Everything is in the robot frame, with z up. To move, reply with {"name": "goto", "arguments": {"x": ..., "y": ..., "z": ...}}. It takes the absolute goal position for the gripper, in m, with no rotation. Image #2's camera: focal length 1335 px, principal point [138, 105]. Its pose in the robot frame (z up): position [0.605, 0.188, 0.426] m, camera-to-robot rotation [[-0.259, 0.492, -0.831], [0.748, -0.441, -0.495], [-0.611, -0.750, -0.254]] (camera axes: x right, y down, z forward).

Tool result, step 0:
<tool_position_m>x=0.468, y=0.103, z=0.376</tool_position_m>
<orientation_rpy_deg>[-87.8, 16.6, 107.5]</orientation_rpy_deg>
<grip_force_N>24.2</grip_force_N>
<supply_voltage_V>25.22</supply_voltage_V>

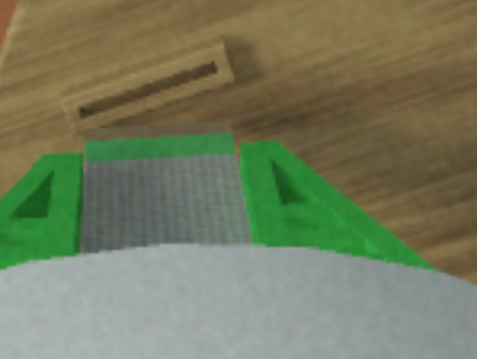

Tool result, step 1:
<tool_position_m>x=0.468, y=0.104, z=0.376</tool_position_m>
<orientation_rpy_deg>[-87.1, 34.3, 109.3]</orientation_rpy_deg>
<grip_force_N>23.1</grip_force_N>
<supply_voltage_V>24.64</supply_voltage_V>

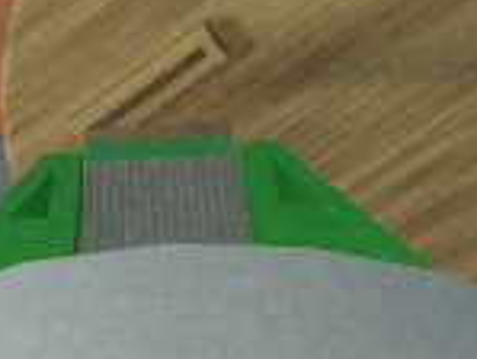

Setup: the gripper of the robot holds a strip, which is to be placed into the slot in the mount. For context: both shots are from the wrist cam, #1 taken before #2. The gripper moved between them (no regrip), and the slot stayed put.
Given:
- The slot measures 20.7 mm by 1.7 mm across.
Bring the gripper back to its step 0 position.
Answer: {"name": "goto", "arguments": {"x": 0.468, "y": 0.103, "z": 0.376}}
